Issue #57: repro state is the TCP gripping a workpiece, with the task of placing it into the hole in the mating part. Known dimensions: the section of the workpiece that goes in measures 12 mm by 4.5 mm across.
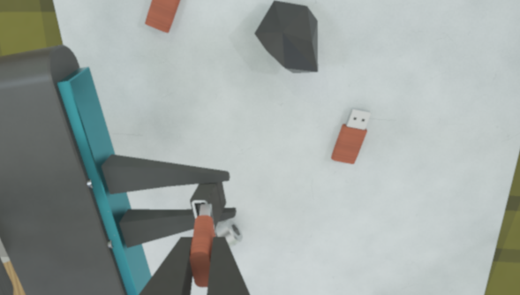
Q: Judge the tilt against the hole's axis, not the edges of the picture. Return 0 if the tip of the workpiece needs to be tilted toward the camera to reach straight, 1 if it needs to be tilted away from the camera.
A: 0

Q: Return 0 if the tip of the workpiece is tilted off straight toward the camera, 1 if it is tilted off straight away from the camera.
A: 1

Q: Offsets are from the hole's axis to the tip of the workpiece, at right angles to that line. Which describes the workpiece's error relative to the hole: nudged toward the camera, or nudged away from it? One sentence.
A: It's nudged toward the camera.

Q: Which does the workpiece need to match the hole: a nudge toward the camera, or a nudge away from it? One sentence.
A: It needs a nudge away from the camera.

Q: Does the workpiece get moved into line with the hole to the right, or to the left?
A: left

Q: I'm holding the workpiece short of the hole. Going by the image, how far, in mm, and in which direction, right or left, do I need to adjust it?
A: 2.2 mm, left

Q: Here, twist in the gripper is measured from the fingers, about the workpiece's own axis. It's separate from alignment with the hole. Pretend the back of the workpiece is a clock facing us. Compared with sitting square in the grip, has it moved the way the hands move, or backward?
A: It has moved backward, 4°.

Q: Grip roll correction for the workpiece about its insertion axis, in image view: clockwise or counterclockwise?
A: clockwise

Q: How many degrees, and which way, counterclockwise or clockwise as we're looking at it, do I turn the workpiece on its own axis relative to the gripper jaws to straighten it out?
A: 4 degrees clockwise

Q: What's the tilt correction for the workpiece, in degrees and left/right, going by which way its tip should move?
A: 10° right

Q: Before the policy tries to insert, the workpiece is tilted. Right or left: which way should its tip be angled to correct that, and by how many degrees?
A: Right, 10 degrees
